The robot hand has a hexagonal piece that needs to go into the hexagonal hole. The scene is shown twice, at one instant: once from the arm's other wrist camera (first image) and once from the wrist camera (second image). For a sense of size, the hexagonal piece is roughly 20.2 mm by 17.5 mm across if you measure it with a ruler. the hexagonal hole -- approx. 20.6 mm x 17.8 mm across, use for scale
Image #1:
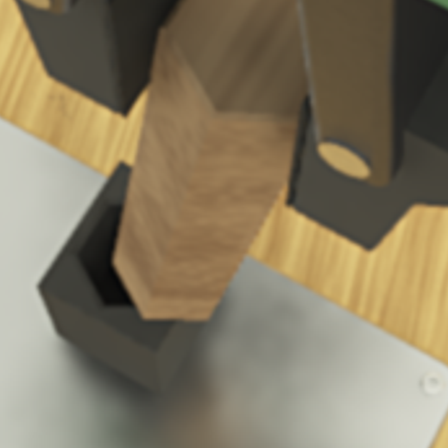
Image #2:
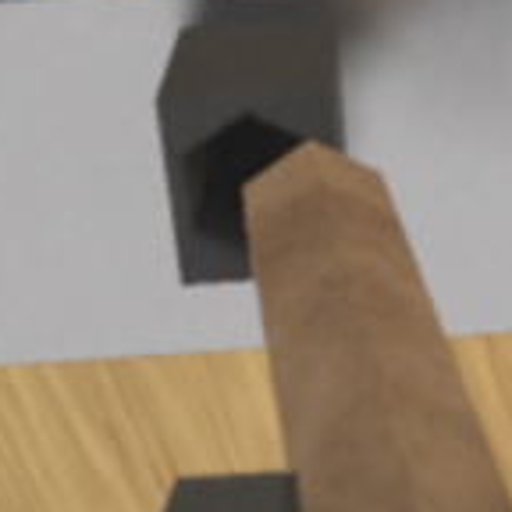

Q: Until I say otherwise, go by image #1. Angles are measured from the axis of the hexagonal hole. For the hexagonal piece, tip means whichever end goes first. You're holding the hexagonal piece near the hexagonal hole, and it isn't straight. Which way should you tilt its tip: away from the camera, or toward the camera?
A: toward

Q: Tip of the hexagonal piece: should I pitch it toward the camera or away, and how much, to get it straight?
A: Toward, 4°

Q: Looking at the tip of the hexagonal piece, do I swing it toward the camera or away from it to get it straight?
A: Toward

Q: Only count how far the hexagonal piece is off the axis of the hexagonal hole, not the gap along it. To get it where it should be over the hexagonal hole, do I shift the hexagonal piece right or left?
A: left

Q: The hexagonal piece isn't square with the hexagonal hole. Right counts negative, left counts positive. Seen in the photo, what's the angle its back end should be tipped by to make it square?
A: 6°

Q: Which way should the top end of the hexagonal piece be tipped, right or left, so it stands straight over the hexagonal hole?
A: It should be tipped left.

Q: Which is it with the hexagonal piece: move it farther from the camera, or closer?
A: Move it farther from the camera, 5.5 mm.
